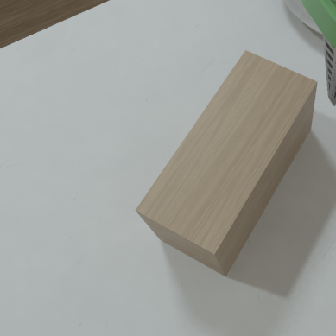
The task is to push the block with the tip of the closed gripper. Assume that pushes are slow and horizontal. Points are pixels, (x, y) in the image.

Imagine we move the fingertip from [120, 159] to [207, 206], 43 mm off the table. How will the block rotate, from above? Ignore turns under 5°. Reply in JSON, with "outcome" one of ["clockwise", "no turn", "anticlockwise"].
{"outcome": "anticlockwise"}
